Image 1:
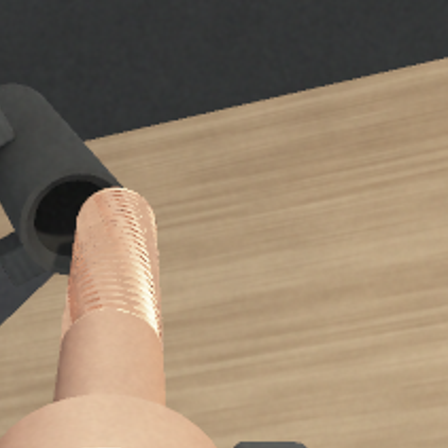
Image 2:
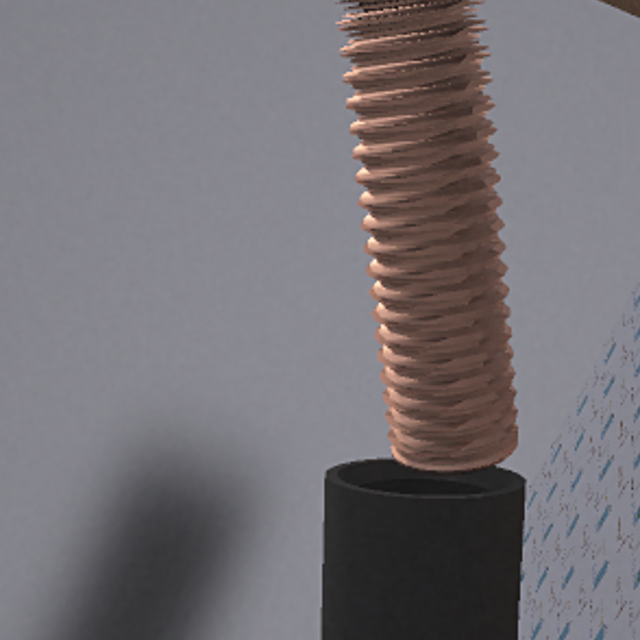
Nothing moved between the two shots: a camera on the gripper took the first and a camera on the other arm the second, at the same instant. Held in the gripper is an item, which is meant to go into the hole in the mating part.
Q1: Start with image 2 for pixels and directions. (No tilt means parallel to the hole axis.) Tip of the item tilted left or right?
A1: Right

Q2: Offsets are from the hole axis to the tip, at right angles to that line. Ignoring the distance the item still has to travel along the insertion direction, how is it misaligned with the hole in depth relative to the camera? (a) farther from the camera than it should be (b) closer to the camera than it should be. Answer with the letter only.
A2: a

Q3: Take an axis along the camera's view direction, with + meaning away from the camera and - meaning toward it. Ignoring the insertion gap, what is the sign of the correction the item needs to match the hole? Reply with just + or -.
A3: -

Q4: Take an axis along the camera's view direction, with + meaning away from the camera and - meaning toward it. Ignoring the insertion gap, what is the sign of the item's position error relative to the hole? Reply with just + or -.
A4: +

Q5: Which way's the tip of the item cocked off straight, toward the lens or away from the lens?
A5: Away

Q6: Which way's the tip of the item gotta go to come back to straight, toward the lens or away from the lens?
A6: Toward

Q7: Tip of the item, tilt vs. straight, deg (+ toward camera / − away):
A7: -16°

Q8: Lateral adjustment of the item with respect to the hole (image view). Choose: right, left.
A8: Left

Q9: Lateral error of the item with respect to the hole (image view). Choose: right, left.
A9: Right
